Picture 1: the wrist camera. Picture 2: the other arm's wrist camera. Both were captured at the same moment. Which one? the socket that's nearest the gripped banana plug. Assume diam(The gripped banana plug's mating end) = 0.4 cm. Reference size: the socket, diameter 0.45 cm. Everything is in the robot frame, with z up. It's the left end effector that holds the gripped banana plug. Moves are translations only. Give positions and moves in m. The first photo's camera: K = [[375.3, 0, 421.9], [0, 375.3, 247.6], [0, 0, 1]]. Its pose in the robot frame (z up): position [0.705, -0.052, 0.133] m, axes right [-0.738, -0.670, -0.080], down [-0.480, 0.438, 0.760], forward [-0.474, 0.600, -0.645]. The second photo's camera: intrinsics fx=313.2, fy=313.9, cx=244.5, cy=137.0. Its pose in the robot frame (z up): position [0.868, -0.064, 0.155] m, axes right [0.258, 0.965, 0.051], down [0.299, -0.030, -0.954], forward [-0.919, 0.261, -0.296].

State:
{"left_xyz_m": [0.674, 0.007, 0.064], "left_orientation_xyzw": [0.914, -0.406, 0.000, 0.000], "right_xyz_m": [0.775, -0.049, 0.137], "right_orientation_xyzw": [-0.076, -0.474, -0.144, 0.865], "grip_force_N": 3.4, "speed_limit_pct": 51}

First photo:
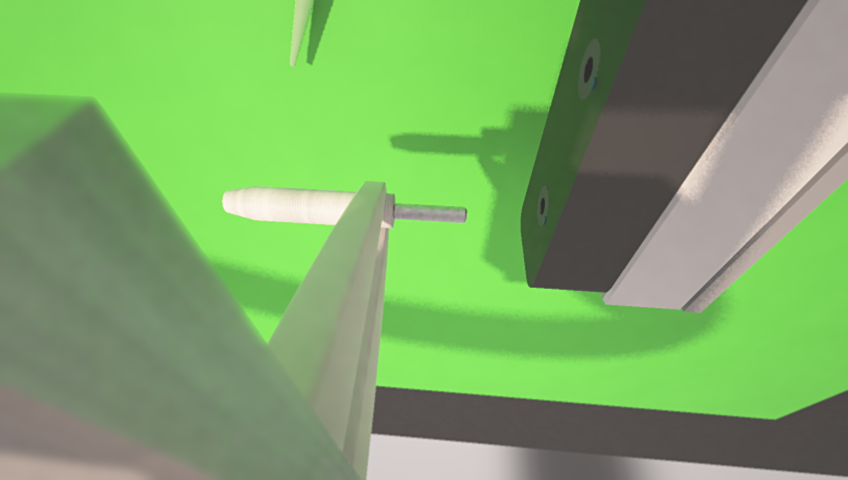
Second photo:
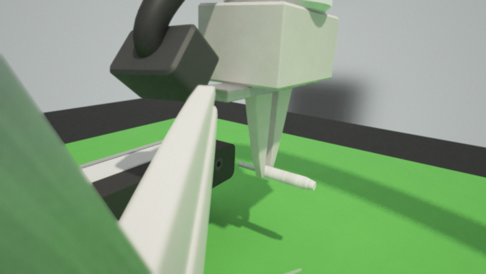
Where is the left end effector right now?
[0.674, 0.007, 0.064]
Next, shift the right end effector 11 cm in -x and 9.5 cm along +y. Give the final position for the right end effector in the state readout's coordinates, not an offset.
[0.665, 0.046, 0.137]
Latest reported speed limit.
51%
